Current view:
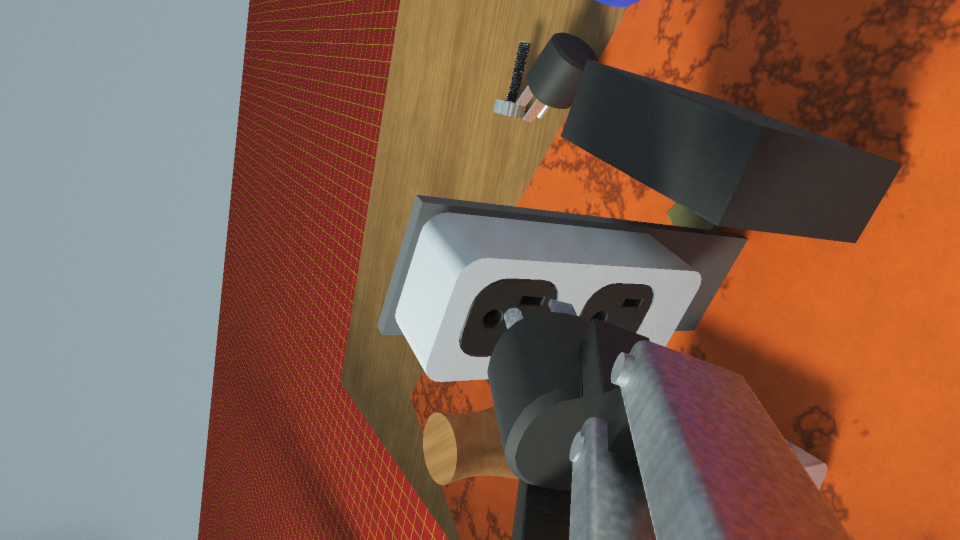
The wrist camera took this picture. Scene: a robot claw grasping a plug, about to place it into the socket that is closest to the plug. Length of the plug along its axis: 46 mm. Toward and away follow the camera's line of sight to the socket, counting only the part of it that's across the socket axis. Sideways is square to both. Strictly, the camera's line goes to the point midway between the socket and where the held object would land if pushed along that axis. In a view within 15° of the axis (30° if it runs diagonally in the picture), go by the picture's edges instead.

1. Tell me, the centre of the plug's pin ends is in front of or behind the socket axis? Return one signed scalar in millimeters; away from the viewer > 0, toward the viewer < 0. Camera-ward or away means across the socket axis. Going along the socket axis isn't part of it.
-6.4
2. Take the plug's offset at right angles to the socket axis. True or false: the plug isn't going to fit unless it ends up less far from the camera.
False
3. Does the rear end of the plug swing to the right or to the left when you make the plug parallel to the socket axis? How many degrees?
12° right
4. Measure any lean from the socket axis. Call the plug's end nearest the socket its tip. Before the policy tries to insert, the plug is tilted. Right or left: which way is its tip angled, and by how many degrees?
Right, 12 degrees
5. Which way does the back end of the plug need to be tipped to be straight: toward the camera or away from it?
The back end needs to be tipped away from the camera.
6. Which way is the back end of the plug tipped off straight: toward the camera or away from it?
The back end is tipped toward the camera.
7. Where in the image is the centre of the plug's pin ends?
[533, 318]
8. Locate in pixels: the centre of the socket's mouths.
[509, 319]
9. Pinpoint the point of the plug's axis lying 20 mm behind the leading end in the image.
[549, 365]
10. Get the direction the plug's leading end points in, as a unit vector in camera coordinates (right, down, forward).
[-0.12, -0.51, 0.85]
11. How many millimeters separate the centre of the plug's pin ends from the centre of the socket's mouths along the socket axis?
10.7 mm
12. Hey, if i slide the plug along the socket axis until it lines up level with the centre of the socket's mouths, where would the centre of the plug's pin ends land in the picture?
[513, 296]
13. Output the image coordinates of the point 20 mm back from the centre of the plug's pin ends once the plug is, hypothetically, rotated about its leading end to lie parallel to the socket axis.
[574, 367]
